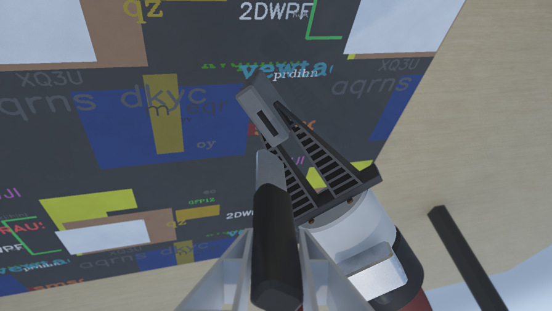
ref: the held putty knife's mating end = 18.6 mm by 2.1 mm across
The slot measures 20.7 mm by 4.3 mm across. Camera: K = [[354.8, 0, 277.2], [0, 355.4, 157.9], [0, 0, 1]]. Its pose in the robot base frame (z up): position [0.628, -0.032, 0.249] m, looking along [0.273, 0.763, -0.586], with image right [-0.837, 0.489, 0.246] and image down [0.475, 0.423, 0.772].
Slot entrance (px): (267, 123)
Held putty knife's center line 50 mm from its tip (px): (272, 195)
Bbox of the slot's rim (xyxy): [256, 109, 278, 137]
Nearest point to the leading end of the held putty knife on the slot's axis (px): (264, 135)
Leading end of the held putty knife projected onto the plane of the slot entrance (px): (272, 139)
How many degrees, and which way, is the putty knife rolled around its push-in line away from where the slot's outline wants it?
23° counterclockwise.
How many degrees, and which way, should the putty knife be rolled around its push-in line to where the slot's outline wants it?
23° clockwise.
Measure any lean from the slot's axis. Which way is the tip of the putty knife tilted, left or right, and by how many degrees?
Left, 7 degrees
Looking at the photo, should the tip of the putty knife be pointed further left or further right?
It should be pointed further right.
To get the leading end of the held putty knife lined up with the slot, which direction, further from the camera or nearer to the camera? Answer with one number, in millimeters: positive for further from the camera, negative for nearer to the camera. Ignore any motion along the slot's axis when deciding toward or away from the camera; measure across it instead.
-11
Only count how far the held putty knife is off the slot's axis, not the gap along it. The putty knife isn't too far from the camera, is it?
Yes, it is.
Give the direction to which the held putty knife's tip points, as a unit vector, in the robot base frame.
[0.06, 0.47, -0.88]
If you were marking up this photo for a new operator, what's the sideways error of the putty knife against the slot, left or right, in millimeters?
Right, 6 mm
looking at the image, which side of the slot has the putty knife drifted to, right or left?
right
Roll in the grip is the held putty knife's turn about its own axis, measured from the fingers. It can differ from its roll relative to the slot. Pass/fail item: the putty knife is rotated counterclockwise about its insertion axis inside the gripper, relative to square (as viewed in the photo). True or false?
False
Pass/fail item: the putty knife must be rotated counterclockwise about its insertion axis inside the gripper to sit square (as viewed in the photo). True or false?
True
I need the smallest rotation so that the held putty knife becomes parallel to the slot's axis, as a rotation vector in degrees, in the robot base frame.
[6, 3, 2]
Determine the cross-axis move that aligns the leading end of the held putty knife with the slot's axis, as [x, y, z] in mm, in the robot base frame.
[-3.6, -9.7, -6.5]
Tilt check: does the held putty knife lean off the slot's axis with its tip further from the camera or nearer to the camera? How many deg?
Nearer, 1°
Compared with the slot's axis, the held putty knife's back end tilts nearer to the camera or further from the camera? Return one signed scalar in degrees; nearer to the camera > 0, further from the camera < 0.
-1
